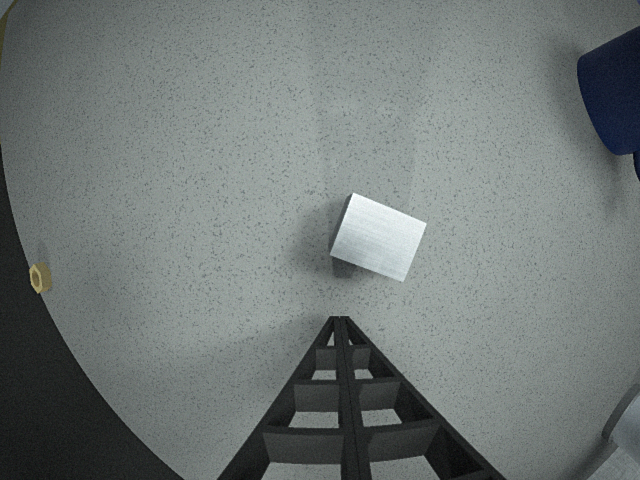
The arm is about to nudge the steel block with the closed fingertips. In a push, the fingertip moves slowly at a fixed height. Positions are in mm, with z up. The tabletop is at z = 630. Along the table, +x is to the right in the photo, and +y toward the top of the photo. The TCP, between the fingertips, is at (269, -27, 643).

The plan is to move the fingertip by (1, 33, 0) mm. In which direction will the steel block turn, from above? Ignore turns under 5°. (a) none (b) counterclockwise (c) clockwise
c
